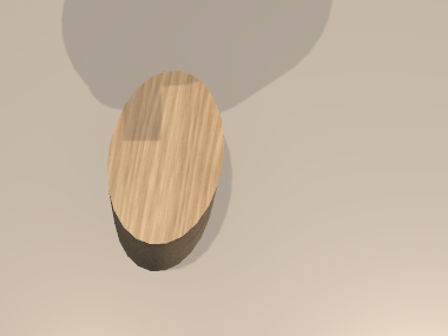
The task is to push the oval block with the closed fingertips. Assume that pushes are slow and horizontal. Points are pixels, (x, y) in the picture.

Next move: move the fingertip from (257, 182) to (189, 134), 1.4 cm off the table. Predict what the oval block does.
It slides, and turns counterclockwise by about 35° (seen from above).
